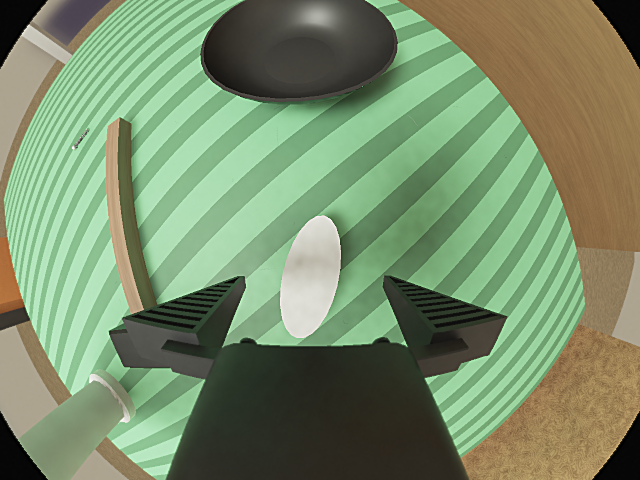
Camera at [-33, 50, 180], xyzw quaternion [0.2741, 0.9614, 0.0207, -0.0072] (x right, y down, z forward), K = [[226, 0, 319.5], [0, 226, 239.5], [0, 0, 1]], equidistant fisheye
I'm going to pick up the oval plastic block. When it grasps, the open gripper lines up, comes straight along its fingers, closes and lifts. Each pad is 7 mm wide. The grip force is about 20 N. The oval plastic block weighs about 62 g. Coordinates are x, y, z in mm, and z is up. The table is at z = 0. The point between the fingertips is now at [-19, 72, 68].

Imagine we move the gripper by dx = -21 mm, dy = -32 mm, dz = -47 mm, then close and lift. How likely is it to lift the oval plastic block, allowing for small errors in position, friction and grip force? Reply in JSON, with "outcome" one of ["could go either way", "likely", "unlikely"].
{"outcome": "unlikely"}
